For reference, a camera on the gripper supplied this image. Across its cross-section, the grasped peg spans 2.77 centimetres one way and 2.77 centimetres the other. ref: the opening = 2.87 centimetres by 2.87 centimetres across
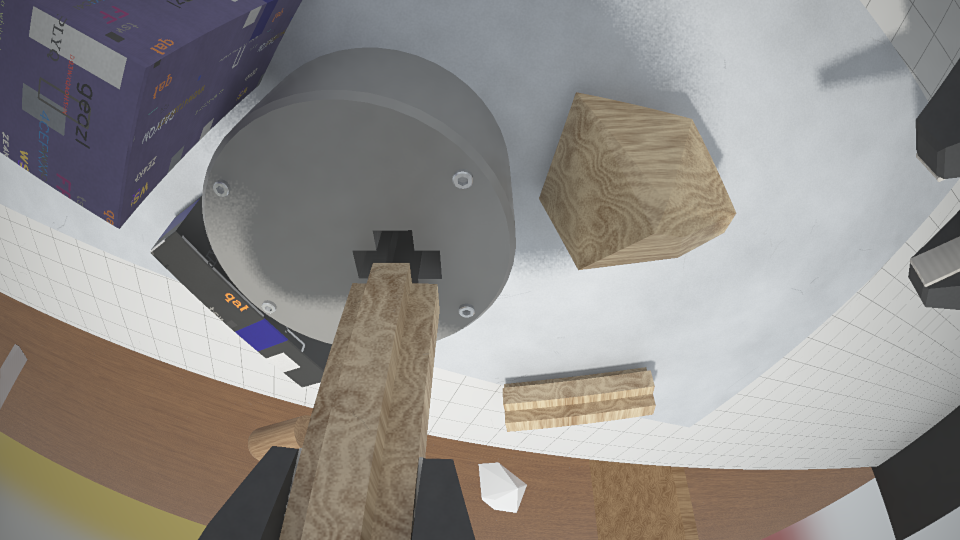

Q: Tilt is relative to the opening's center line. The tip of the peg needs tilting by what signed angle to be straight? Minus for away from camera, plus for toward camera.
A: +4°

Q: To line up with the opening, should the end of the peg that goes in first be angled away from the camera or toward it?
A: toward

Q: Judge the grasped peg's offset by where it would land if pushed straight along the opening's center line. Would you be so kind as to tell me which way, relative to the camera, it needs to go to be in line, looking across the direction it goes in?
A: Toward the camera

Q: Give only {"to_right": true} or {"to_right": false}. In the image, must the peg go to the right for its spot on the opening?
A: {"to_right": false}

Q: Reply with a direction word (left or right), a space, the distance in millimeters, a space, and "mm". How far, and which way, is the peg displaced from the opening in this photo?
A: right 1.6 mm

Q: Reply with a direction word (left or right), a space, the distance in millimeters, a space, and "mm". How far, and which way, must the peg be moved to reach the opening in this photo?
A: left 1.6 mm
